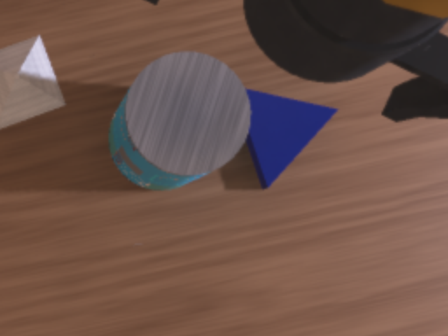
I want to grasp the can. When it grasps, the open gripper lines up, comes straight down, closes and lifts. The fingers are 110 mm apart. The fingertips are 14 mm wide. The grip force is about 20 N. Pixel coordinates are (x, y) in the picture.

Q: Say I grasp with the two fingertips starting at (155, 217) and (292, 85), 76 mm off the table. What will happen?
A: A finger catches its edge, and pushes it aside.
